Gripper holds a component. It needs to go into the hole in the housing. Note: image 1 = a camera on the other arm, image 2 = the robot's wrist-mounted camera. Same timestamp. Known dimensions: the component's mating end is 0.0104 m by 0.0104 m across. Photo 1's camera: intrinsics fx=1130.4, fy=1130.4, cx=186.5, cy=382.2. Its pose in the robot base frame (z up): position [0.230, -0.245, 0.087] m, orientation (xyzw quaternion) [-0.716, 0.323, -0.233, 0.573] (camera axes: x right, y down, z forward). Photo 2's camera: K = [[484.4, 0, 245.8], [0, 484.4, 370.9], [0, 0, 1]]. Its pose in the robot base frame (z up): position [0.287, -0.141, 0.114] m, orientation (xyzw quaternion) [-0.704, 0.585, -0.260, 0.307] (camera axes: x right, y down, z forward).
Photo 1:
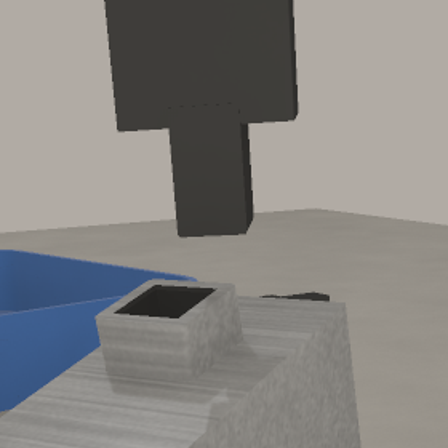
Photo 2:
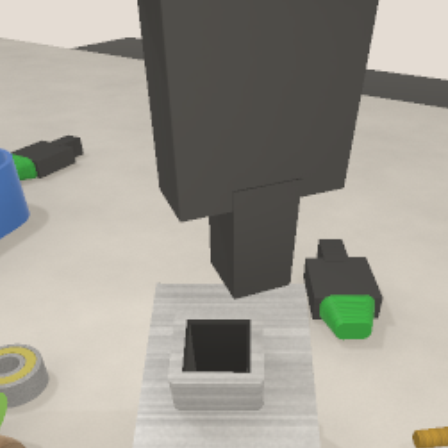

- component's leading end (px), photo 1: (216, 228)
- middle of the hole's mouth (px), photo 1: (165, 301)
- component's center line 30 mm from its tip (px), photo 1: (201, 23)
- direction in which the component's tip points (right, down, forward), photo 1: [0.08, 0.94, 0.33]
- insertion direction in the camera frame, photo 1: [0.16, 0.90, 0.41]
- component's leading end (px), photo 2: (249, 275)
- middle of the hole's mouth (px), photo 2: (217, 345)
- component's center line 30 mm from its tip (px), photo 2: (256, 85)
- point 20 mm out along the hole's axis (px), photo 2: (211, 261)
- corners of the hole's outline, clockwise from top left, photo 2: (189, 321), (247, 322), (247, 370), (185, 369)
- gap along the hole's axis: 8.8 mm
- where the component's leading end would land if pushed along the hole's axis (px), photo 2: (249, 308)
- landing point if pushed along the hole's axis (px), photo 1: (225, 282)
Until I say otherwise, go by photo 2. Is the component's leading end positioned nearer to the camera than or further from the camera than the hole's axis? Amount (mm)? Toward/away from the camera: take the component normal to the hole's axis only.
further, 8.4 mm
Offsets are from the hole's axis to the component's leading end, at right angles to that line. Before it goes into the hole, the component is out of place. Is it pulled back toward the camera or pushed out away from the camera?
Pushed out
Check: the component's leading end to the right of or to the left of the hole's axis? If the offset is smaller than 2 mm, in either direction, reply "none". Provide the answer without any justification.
right
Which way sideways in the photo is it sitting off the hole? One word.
right
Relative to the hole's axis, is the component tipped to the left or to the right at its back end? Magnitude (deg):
right, 1.2°
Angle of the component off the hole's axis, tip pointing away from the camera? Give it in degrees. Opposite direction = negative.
-6.8
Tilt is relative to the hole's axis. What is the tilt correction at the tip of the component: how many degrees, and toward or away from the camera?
6.8° away from the camera
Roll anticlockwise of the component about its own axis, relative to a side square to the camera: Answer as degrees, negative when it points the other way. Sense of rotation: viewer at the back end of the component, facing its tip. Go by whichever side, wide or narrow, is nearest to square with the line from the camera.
25.1
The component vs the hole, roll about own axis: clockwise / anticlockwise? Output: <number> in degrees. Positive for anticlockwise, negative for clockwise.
23.4
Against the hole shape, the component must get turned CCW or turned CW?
CW
